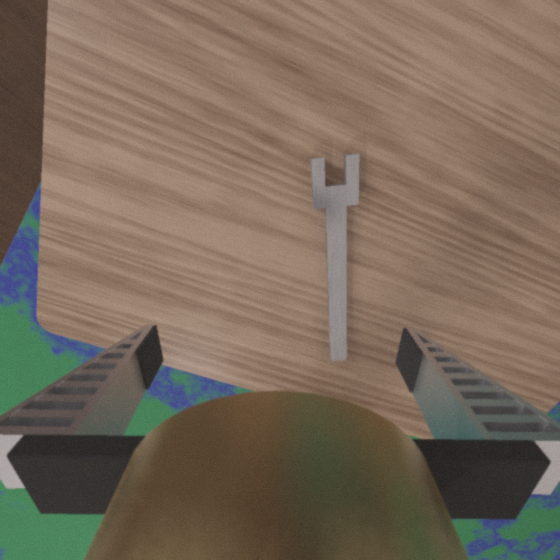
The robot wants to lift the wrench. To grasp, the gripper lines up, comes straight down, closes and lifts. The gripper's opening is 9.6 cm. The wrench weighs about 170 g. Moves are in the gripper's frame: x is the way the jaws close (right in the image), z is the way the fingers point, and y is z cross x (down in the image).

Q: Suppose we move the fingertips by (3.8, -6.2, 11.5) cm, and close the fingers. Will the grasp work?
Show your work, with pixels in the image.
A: Open fingertips: (266, 157) and (412, 159)
Their height above the table: 0.5 cm
Way in: clear.
The fingers overlap it by 0.3 cm from their tips.
Width at the pads: 3.1 cm
Once gripped, the pads press on it head-on.
Weight: about 170 g
Center of mass: (336, 263), 7.2 cm horizontally from the middle of where it's gripped
The pads can hold that.
Answer: Yes

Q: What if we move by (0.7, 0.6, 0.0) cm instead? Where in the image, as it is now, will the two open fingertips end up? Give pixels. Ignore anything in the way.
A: (180, 354) and (414, 356)

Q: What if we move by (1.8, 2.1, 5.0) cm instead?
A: (228, 318) and (392, 320)
